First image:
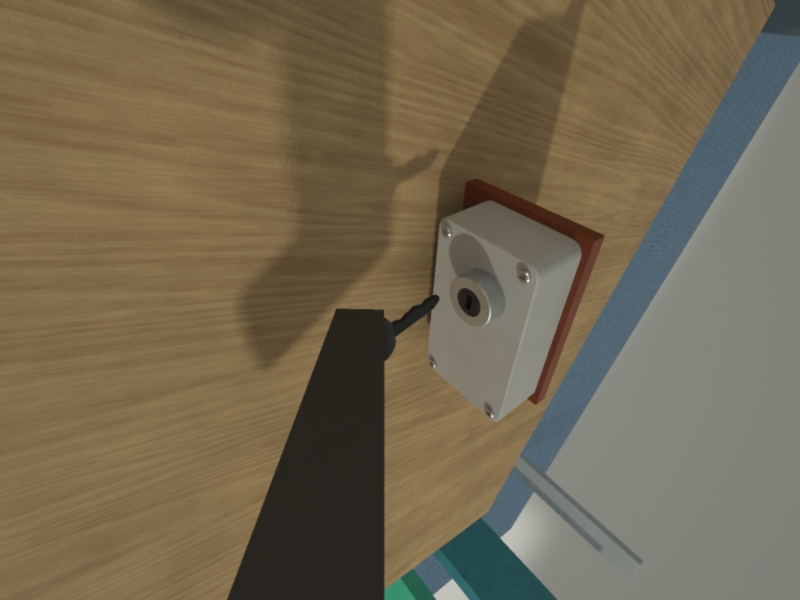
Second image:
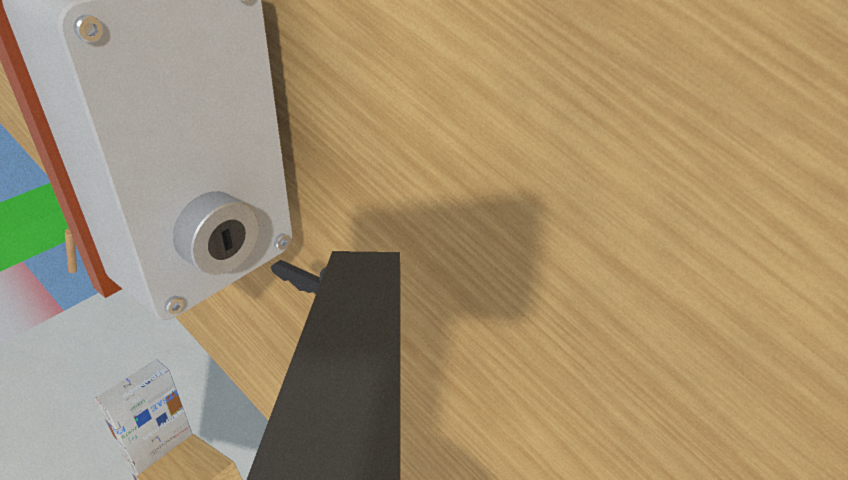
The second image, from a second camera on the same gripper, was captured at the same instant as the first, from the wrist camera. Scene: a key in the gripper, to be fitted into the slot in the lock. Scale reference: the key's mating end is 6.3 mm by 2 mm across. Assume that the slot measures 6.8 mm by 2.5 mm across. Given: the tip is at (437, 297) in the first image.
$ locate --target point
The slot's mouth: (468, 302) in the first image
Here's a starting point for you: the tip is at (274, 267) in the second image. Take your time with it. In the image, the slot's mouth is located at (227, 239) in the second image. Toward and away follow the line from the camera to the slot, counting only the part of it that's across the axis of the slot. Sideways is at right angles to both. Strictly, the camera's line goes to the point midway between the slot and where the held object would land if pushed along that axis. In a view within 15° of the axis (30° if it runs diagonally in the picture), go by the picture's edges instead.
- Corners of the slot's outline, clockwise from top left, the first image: (467, 294), (472, 297), (470, 310), (465, 307)
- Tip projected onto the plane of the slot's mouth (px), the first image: (461, 284)
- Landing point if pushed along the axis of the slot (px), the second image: (244, 248)
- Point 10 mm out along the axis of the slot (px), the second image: (250, 254)
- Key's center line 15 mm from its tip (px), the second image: (308, 283)
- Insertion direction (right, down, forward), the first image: [0.77, -0.38, 0.50]
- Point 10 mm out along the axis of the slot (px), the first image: (450, 312)
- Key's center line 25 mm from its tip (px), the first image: (386, 334)

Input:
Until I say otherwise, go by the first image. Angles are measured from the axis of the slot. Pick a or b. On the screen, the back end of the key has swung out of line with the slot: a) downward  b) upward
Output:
a

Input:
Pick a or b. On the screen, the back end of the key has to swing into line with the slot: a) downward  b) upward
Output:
b

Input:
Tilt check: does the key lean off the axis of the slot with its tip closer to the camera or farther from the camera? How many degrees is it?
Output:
Closer, 7.7°

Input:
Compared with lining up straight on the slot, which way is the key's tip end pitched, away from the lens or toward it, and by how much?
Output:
Toward the lens, 7.7°
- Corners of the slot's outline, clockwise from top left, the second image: (221, 232), (228, 227), (233, 247), (225, 251)

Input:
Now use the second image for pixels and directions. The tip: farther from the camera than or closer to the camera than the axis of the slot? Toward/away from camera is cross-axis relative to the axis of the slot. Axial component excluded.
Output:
Farther

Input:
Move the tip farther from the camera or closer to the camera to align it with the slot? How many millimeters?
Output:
Closer, 8 mm
